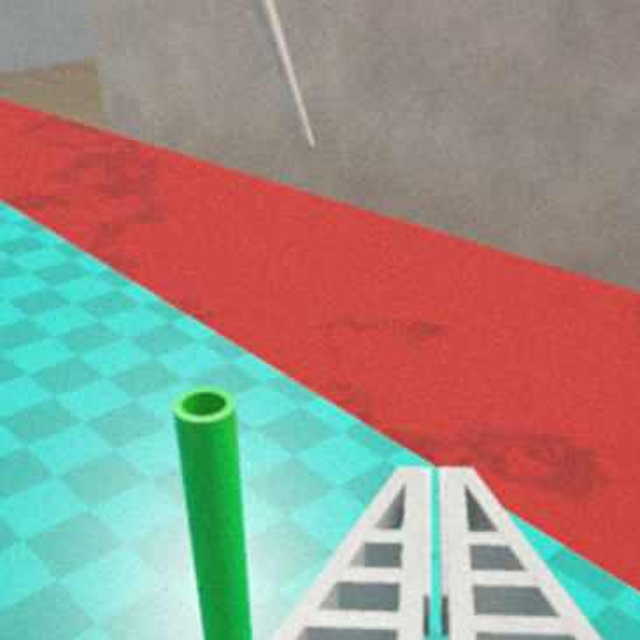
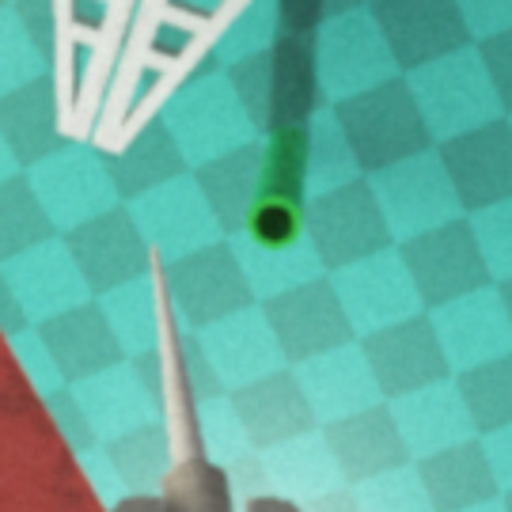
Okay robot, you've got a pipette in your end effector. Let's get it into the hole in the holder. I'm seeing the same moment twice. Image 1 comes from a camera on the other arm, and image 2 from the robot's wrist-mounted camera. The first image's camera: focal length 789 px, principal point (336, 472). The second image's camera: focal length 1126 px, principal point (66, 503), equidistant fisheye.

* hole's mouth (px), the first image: (204, 403)
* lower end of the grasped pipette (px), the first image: (310, 146)
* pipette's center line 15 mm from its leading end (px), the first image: (272, 34)
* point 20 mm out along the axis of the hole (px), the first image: (193, 300)
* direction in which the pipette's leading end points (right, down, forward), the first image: [0.33, 0.91, 0.26]
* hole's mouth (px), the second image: (274, 223)
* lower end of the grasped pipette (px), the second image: (154, 246)
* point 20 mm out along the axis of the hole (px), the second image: (269, 251)
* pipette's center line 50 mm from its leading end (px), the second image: (196, 498)
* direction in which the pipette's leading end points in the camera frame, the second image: [-0.07, -0.82, 0.57]
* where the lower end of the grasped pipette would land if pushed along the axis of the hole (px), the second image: (186, 183)
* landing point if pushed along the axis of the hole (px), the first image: (311, 413)
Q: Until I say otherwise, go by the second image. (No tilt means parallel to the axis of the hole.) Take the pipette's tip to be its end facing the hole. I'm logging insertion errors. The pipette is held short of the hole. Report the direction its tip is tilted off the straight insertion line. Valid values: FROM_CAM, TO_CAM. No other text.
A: TO_CAM
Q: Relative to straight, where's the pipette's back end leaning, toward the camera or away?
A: It's leaning away from the camera.
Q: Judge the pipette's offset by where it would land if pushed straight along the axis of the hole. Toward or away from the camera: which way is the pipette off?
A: Toward the camera
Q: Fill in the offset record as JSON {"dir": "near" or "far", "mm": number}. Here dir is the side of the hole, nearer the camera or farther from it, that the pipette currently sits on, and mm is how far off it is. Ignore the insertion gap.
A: {"dir": "near", "mm": 2.0}
